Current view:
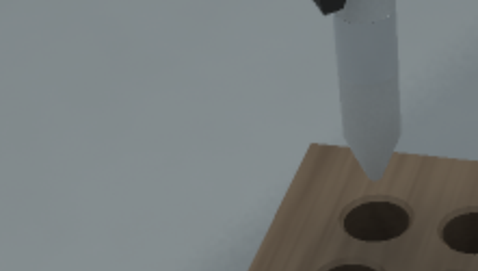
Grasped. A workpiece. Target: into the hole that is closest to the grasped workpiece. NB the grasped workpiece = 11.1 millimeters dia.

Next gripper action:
It's lined up and straight, so push it straight in.
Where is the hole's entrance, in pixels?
[376, 217]
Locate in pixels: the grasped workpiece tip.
[375, 176]
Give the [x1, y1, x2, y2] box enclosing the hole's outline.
[343, 197, 409, 238]
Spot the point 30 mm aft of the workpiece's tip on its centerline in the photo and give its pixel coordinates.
[365, 35]
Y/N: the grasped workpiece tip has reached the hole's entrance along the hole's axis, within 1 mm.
No
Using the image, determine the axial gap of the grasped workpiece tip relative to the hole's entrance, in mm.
10 mm
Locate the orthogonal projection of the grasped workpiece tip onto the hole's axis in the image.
[373, 175]
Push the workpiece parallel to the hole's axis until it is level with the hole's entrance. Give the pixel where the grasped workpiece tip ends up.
[377, 219]
